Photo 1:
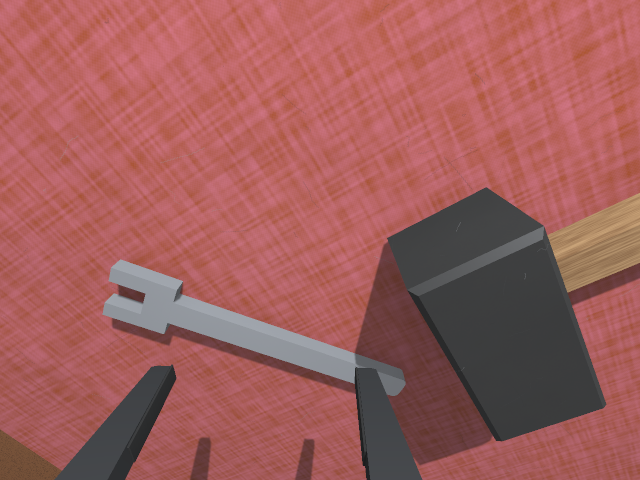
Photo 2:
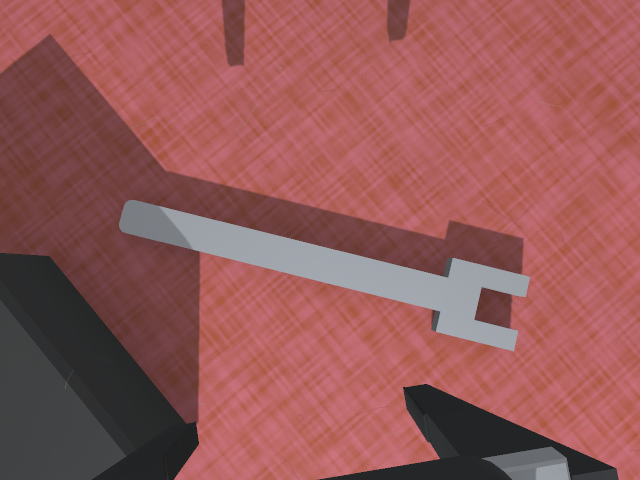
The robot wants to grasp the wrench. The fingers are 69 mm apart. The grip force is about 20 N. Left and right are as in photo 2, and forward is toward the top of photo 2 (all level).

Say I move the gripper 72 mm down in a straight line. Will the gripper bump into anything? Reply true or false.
false
